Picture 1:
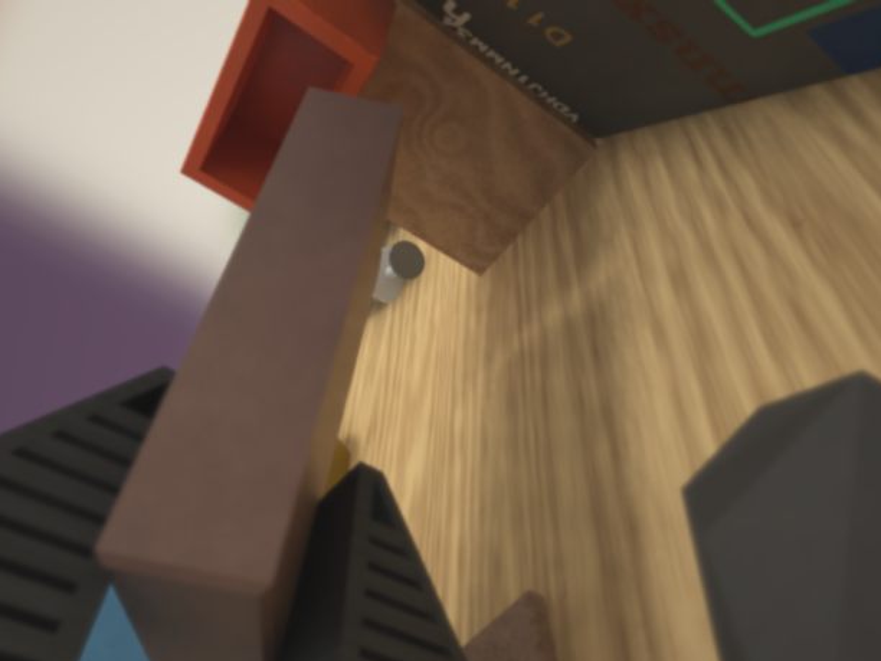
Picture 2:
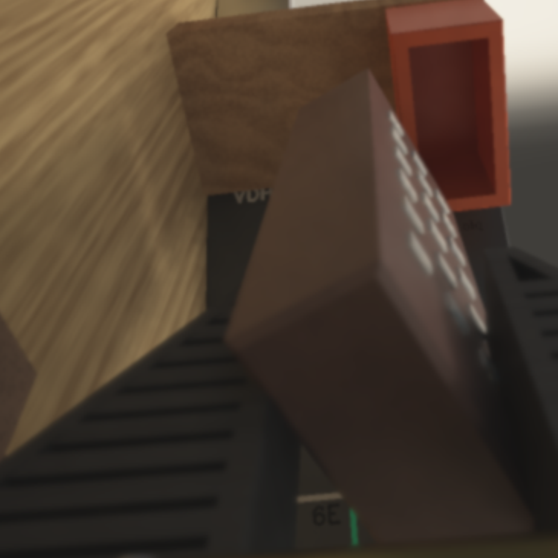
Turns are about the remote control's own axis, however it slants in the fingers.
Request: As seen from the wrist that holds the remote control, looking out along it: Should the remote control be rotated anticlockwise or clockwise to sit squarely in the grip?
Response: Clockwise
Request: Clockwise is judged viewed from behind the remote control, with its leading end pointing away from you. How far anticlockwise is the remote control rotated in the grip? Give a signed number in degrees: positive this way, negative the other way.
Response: 25
